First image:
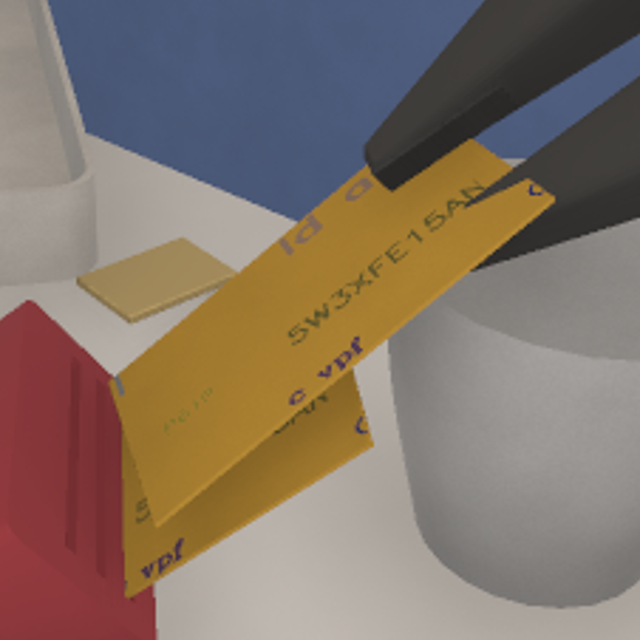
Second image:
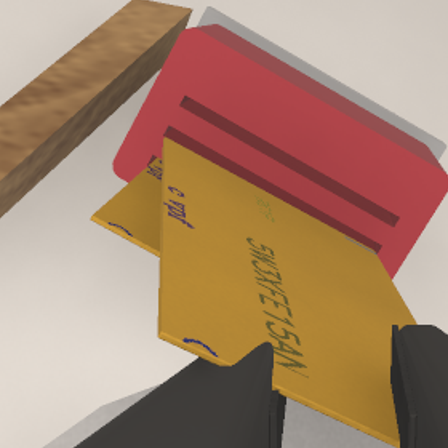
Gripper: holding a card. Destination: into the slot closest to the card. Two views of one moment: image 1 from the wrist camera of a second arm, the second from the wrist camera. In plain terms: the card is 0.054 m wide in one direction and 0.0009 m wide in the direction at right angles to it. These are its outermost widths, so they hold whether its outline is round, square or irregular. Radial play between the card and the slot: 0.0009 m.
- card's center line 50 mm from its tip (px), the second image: (308,297)
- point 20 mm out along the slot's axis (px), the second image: (267,212)

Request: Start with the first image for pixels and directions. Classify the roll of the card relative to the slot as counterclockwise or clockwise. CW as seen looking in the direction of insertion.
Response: clockwise
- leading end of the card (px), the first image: (129,448)
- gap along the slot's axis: 7.4 mm
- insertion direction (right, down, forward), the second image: [0.02, -0.23, 0.97]
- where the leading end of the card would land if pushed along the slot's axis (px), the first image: (99,468)
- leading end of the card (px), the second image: (273,197)
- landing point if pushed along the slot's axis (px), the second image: (275,190)
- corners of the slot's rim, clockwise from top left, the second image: (168,125), (382,245), (376,255), (163,135)
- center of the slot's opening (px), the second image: (274,191)
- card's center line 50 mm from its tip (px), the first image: (335,277)

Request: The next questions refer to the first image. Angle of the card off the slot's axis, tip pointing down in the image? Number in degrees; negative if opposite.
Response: 6

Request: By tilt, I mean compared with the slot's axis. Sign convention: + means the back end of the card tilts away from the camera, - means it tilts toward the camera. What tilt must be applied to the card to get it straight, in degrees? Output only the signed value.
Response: -11

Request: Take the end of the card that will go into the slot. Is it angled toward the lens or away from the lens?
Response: Toward the lens
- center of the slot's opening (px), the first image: (101,469)
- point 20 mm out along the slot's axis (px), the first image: (183,414)

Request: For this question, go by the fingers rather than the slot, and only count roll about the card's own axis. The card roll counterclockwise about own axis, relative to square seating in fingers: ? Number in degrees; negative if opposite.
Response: -32

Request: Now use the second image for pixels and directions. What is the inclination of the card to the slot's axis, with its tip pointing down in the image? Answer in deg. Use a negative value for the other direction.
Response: -6

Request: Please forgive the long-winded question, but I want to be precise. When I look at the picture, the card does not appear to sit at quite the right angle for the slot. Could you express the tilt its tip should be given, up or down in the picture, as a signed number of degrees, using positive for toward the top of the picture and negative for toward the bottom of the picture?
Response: -6°

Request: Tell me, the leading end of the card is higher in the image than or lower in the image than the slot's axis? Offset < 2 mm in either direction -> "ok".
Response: ok
